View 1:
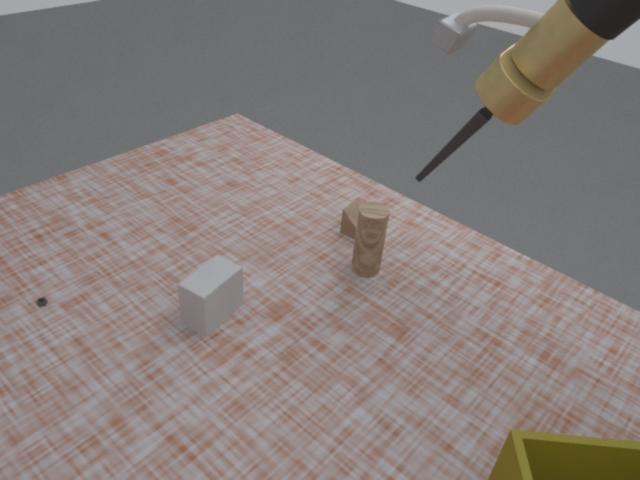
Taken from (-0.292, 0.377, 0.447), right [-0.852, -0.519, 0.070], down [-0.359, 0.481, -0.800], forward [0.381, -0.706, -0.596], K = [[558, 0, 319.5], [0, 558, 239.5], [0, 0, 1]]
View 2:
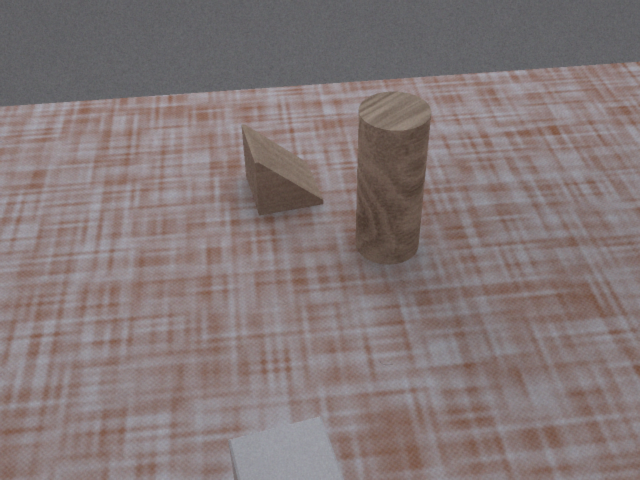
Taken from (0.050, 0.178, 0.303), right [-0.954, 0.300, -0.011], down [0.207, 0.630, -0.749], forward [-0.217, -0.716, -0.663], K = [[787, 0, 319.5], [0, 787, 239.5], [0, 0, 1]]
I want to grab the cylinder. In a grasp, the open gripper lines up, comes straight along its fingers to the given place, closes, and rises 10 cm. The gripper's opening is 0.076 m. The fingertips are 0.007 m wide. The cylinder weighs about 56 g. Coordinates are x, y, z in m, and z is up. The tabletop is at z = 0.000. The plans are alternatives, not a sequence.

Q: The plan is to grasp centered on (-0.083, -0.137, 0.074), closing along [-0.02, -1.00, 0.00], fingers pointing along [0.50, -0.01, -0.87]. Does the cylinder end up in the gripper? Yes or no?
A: Yes

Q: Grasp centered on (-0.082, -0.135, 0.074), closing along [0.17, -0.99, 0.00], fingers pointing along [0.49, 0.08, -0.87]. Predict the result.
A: It's held firmly, and lifts cleanly.

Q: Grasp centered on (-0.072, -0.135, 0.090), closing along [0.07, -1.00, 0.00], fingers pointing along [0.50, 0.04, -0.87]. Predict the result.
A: It slips out of the fingers as they lift.

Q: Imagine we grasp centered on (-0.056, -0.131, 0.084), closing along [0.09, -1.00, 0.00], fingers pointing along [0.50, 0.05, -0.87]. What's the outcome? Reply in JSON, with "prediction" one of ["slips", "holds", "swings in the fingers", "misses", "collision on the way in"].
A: {"prediction": "misses"}

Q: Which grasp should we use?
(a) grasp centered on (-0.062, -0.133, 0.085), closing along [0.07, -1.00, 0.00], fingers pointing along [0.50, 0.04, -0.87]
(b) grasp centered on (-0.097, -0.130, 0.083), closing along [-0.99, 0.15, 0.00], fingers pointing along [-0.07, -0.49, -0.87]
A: (b)

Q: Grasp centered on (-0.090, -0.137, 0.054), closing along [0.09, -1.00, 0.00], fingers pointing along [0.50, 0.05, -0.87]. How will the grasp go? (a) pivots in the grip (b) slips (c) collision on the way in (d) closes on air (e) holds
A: e

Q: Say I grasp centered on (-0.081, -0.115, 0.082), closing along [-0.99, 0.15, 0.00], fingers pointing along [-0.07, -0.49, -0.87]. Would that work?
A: No.

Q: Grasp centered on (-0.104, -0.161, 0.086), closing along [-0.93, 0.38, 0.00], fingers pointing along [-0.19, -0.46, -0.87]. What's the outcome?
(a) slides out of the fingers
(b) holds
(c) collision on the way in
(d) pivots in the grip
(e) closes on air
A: e

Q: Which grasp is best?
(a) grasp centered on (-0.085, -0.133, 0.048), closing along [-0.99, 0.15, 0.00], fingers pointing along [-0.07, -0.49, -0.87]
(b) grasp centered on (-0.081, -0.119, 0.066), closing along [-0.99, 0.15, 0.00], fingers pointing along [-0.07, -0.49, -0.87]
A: (a)
